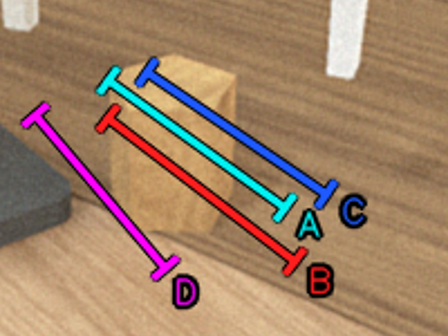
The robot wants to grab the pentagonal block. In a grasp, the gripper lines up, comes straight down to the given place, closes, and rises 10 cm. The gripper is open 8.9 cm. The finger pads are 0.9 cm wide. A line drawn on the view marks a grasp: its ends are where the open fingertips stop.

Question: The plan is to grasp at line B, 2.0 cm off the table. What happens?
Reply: It's held firmly, and lifts cleanly.
